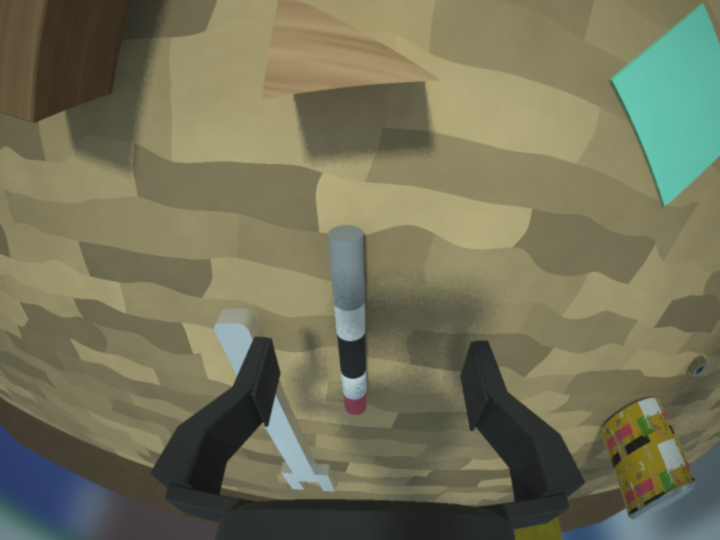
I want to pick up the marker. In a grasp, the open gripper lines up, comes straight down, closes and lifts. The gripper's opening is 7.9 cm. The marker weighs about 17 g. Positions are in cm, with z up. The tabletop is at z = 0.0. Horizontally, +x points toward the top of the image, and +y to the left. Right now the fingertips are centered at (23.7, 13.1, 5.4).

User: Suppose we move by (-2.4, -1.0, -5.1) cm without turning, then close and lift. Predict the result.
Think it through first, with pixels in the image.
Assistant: Open fingertips: (319, 317) and (457, 319)
Their height above the table: 0.3 cm
Way in: clear.
The fingers overlap it by 1.3 cm from their tips.
Width at the pads: 1.8 cm
Once gripped, the pads press on it head-on.
Weight: about 17 g
Center of mass: (351, 339), 1.3 cm horizontally from the middle of where it's gripped
The pads can hold that.
Answer: It's held firmly, and lifts cleanly.
